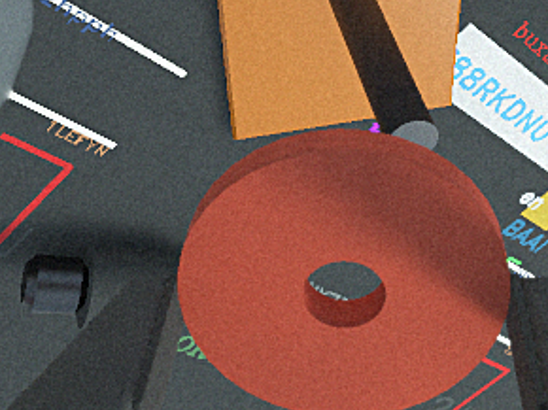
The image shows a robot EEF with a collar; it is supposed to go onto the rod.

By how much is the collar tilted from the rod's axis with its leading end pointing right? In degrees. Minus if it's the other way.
10

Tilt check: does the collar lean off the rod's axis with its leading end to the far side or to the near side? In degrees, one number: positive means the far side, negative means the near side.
17

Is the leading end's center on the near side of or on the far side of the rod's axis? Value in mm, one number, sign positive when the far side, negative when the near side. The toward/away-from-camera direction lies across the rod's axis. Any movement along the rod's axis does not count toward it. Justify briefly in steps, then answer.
Leading end at (345, 268), rod at (413, 141)
Gap along the axis ≈ 35.0 mm
Pushed straight on, it lands at (294, 101)
Its miss has a component of 78.3 px to the near side
Scale that way ≈ 4.41 px/mm
Offset = 78.3 / 4.41 = 17.8 mm
=> -17.8
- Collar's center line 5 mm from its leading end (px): (344, 291)
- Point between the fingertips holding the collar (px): (344, 297)
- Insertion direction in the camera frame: [-0.25, -0.65, 0.72]
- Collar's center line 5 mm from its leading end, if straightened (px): (354, 297)
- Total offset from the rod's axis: 23.9 mm
